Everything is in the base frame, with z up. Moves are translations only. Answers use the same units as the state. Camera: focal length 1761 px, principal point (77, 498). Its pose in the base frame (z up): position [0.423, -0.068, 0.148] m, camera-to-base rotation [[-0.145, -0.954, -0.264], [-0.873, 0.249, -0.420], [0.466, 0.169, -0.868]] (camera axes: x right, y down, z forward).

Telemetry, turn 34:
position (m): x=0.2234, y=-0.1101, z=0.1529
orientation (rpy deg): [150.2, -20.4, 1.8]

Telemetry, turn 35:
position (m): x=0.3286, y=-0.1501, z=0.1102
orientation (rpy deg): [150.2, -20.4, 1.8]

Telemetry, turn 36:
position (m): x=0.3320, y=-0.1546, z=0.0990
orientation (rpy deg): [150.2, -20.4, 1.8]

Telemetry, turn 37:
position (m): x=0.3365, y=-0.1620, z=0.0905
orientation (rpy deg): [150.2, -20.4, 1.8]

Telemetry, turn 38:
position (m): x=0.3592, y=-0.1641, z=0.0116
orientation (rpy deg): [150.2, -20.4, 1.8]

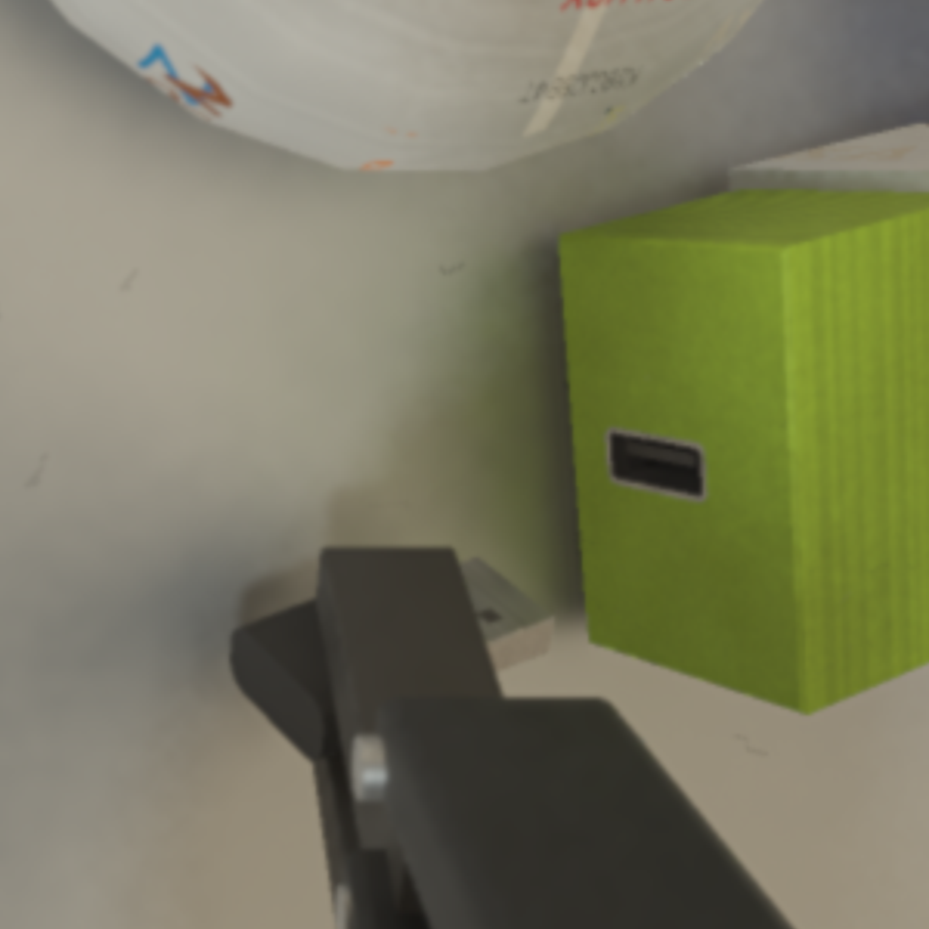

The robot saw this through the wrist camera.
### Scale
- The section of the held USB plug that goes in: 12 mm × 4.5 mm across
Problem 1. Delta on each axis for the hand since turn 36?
x=0.0272, y=-0.0095, z=-0.0874
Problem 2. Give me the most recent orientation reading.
[150.2, -20.4, 1.8]
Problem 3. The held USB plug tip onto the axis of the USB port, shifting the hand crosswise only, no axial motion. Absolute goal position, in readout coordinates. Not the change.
x=0.3691, y=-0.1641, z=0.0122
